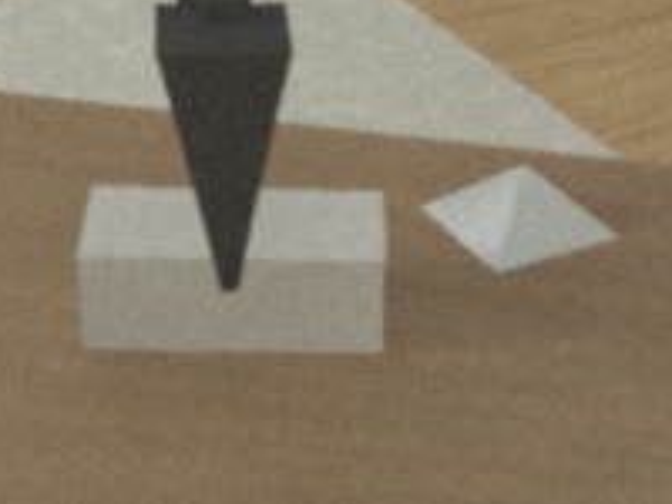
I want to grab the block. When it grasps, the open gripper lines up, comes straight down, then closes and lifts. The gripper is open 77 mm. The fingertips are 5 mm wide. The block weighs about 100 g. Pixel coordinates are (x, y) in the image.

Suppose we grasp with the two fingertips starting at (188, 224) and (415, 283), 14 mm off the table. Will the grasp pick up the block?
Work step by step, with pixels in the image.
Way in: clear.
The fingers overlap it by 18 mm from their tips.
They meet a corner or a slope.
That's too steep for friction to hold.
Answer: No.
